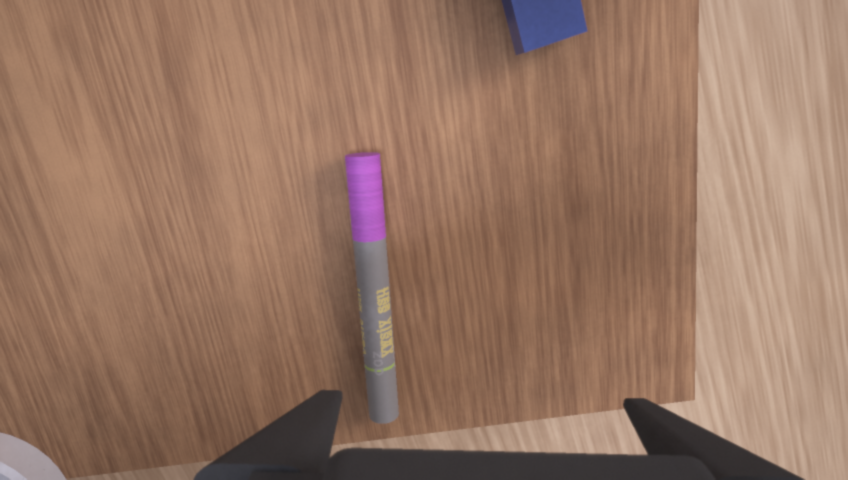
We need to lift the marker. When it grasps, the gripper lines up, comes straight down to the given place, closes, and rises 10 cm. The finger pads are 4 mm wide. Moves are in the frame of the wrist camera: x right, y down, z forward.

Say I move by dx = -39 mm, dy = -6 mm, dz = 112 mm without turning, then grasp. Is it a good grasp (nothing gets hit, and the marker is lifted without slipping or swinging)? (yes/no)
yes
